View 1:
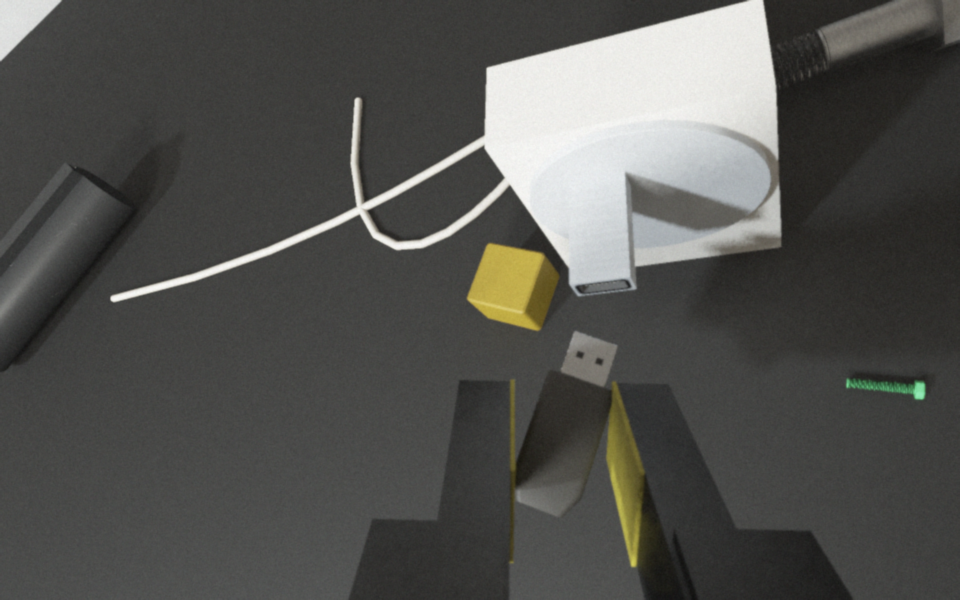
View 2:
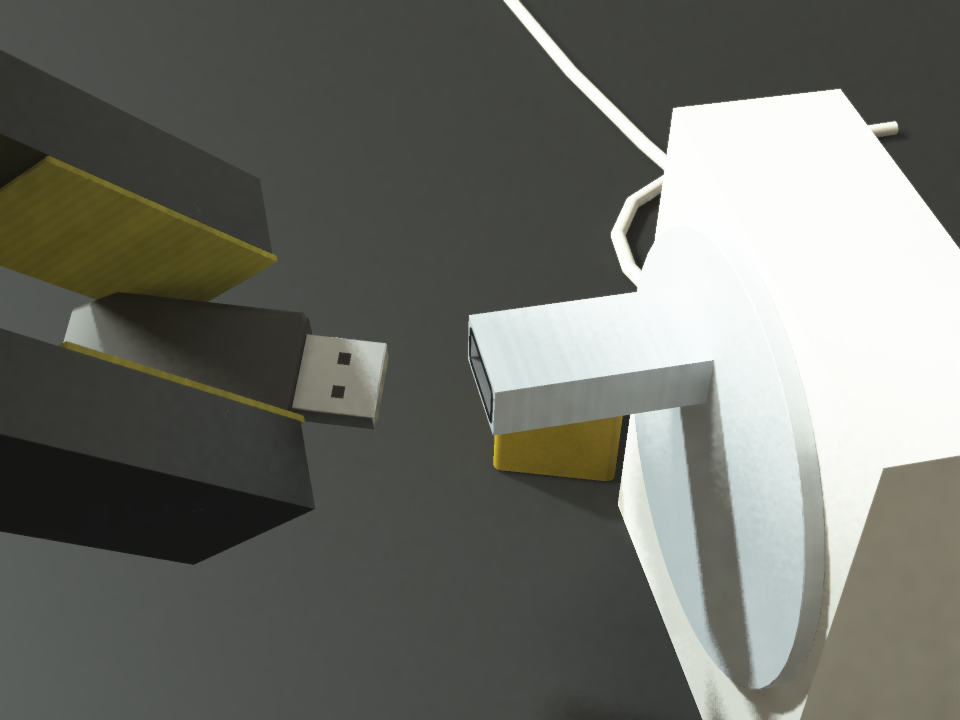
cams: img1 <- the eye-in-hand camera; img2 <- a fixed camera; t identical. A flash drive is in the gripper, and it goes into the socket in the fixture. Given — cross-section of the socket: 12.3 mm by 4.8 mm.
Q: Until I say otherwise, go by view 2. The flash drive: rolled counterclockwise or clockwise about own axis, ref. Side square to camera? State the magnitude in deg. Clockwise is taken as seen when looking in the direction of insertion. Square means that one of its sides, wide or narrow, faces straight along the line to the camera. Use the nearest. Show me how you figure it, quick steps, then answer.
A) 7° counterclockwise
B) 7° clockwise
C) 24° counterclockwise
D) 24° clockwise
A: Across its tip, its midline runs from [375, 424] to [388, 349]
Square to the camera, that would run from [376, 427] to [386, 345]
So it's rolled about 24° counterclockwise
So: C
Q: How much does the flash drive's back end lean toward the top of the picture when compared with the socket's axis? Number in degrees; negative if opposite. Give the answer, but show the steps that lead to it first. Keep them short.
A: Tip at [381, 386]
30 mm back along its center line: [178, 362]
If it were straight, that would be at [171, 417]
The difference has a component of 53.5 px toward the top of the picture
At about 6.99 px/mm, that's 53.5 / 6.99 = 7.7 mm
Its back end leans asin(7.7 / 30) = 15° that way, so its tip points toward the bottom of the picture
So: 15
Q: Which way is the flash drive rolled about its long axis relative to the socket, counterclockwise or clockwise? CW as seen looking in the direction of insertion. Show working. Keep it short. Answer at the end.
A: Across its tip, its midline runs from [375, 424] to [388, 349]
Matched to the socket, that would run from [374, 415] to [388, 357]
So it's rolled about 21° clockwise
So: Clockwise
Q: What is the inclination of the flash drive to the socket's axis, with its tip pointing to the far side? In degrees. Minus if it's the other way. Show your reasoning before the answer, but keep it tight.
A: If it were straight, the flash drive would be seen about 84° from end-on
It's seen about 97° from end-on
Its back end leans 97 - 84 = 13° to the far side, so its tip points to the near side
So: -13
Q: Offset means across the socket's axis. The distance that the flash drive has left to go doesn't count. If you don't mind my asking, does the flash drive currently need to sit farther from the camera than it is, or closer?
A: closer
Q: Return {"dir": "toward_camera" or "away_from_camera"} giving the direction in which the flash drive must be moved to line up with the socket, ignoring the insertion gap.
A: {"dir": "toward_camera"}
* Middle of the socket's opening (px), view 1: [603, 286]
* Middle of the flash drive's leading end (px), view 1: [595, 340]
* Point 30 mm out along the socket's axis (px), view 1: [607, 395]
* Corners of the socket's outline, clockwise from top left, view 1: [578, 286], [624, 280], [627, 287], [583, 292]
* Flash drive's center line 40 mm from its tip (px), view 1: [546, 484]
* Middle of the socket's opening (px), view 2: [480, 374]
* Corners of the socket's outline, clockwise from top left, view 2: [471, 333], [491, 392], [490, 416], [470, 357]
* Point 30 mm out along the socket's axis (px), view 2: [271, 405]
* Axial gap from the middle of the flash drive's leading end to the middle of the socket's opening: 13.9 mm
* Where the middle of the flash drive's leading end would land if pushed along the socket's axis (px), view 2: [475, 372]
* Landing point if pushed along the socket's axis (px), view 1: [593, 291]
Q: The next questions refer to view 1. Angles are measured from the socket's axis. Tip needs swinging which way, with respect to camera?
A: Away from the camera.
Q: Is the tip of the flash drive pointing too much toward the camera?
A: Yes
